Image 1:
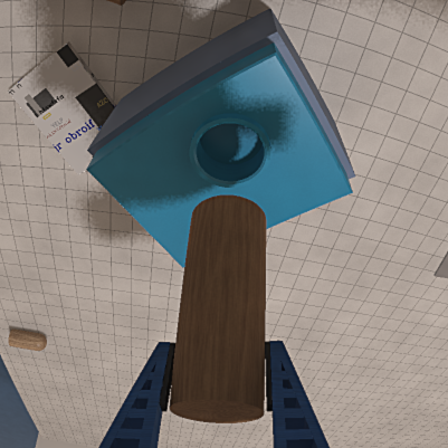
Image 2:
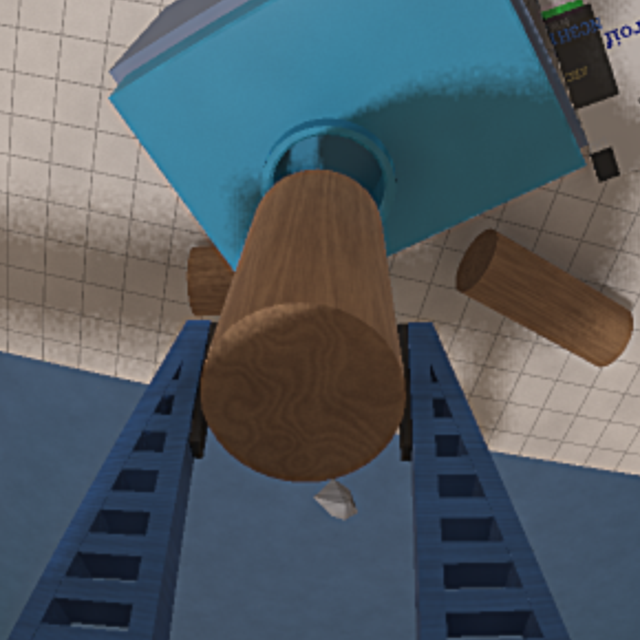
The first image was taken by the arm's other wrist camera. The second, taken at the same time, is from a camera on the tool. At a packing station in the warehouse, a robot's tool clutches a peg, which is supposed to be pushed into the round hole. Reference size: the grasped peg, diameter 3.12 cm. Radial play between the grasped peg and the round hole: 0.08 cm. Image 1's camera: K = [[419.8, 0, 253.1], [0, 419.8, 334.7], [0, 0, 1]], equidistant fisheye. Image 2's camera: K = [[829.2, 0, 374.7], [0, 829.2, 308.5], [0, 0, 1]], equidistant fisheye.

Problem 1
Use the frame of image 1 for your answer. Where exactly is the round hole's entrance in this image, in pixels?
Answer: (230, 154)
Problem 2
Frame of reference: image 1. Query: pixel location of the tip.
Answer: (228, 220)
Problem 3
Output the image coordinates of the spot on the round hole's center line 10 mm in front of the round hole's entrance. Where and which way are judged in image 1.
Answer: (229, 164)
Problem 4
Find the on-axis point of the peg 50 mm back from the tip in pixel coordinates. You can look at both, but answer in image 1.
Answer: (221, 328)
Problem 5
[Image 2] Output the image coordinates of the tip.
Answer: (317, 232)
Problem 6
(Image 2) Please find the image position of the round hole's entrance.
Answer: (328, 188)
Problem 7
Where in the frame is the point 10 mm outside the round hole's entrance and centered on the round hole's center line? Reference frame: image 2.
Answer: (326, 204)
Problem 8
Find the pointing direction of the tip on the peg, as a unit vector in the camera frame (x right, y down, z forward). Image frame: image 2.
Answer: [-0.04, -0.39, 0.92]
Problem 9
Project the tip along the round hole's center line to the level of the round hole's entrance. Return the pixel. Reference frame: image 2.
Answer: (325, 160)
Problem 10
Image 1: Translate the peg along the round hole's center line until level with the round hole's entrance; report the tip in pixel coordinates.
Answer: (232, 170)
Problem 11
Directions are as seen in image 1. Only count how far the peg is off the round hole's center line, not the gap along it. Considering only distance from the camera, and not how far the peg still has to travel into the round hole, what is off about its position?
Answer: It is too far from the camera
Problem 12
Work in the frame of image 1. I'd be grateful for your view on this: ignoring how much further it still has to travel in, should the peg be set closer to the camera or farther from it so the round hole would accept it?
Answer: closer
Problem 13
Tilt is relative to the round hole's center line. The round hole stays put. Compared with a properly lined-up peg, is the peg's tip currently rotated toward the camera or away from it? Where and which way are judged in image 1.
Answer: The tip is rotated 12° toward the camera.
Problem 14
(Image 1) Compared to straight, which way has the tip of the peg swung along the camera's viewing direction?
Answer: Toward the camera
